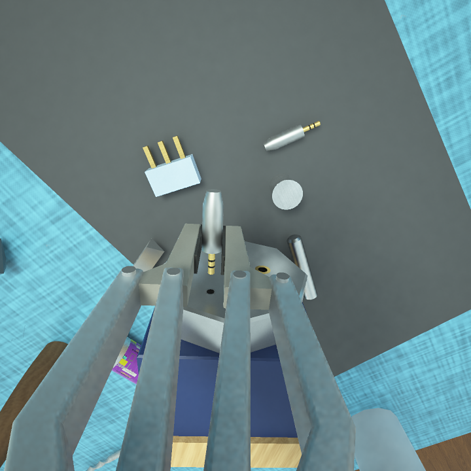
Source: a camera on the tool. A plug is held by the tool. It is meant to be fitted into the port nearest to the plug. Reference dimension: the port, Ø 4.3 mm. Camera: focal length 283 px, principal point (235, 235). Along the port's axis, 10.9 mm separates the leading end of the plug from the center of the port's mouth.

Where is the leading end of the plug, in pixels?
(211, 273)
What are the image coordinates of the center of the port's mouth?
(210, 291)
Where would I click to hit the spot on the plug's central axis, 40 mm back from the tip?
(213, 199)
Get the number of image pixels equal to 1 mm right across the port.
1.9
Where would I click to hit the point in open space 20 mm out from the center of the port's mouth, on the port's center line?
(211, 259)
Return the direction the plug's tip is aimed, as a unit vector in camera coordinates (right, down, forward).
[-0.06, 0.92, 0.39]
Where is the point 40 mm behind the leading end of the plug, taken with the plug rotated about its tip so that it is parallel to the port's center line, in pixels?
(213, 200)
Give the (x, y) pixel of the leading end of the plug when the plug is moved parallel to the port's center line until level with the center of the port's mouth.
(210, 290)
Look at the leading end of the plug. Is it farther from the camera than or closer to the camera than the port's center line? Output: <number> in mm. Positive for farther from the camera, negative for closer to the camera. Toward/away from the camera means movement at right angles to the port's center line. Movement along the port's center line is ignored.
0.8
